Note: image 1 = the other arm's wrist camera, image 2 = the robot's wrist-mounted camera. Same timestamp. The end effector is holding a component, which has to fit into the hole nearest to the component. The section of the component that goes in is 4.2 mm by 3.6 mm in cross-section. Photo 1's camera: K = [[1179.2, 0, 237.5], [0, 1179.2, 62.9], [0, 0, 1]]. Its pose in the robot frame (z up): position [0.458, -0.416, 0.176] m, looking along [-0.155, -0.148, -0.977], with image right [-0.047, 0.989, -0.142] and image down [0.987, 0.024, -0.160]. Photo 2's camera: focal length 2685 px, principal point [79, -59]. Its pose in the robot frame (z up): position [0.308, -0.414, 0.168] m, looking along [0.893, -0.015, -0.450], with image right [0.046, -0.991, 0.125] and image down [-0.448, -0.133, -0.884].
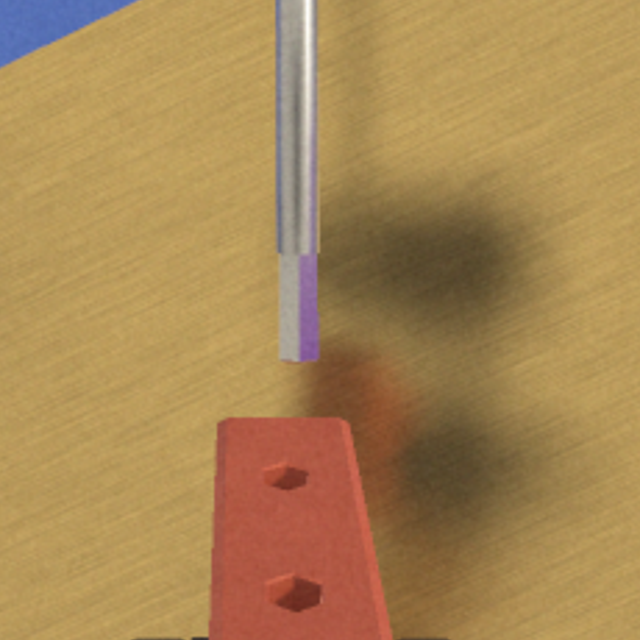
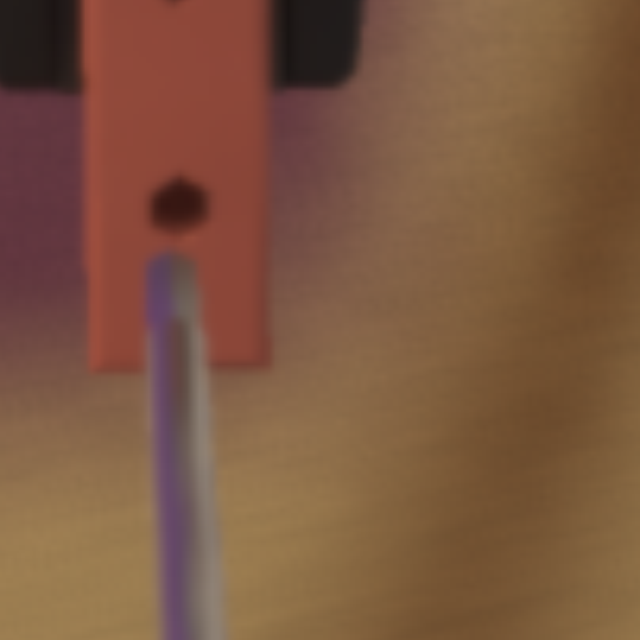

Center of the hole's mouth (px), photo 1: [286, 476]
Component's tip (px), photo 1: [297, 360]
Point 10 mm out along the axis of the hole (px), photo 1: [286, 375]
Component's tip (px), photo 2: [170, 273]
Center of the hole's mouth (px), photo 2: [181, 209]
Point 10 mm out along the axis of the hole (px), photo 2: [185, 243]
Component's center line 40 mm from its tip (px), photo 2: [190, 612]
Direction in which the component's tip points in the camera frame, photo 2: [0.00, -0.37, 0.93]
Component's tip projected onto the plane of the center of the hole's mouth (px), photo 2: [166, 234]
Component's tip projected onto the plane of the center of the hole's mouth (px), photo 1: [296, 465]

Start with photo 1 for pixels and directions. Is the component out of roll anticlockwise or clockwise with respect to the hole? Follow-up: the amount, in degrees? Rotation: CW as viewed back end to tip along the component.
Hard to tell from this view: somewhere between 2.0° clockwise and 26.0° anticlockwise. I'd look again from closer, or from another side.

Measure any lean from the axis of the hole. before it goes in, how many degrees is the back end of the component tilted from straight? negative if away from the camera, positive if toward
-13.2°

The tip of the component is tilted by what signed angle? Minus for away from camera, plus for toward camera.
+13.2°

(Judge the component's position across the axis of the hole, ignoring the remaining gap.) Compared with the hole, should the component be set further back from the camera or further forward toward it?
Further forward

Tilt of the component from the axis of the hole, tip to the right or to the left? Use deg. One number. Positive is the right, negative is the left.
0.5

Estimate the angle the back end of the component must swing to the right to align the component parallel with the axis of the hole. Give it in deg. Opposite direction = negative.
0.5
